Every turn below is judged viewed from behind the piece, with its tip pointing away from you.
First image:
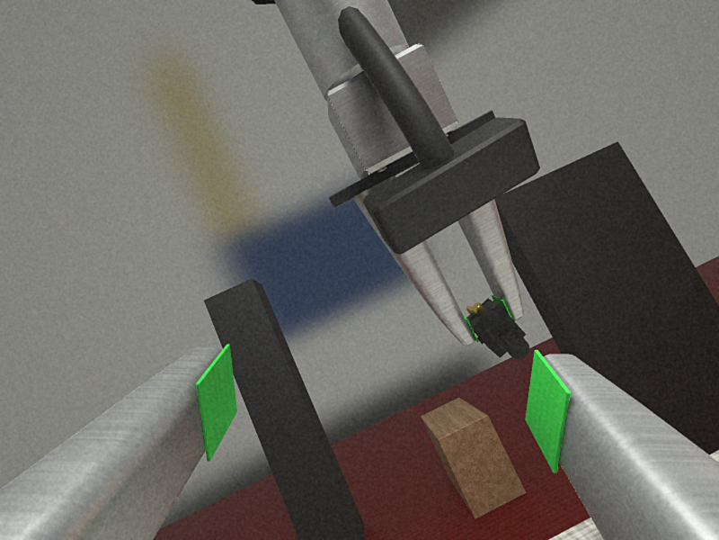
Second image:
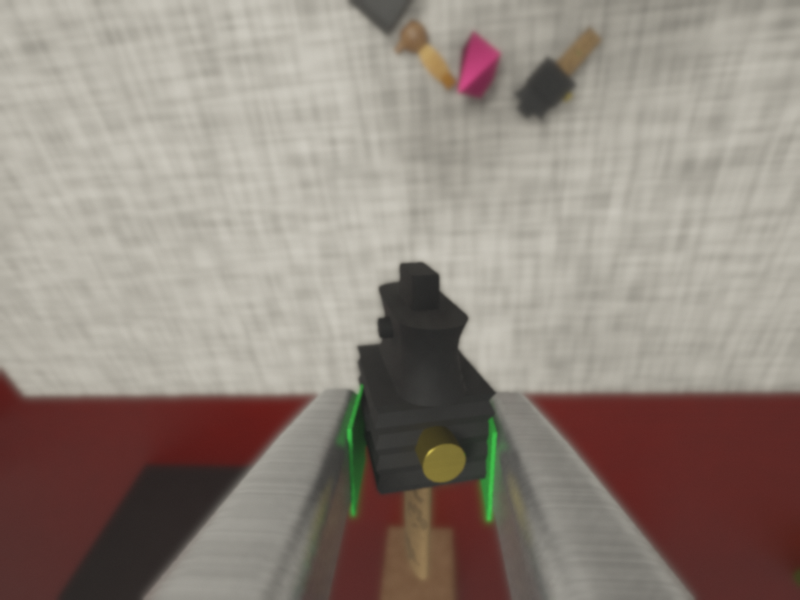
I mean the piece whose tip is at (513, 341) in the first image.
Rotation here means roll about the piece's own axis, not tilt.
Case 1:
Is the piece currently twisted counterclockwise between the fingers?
no

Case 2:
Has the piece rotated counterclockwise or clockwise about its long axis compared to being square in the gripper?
clockwise

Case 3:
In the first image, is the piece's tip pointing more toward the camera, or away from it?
toward
